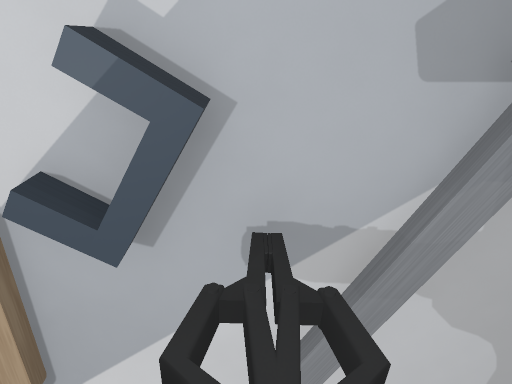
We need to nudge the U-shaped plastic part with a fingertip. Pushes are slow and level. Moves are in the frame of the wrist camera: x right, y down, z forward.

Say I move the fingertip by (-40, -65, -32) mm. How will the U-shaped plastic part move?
It slides, and turns counterclockwise by about 20° (seen from above).

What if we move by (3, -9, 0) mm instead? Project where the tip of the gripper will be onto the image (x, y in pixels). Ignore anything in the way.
(272, 224)
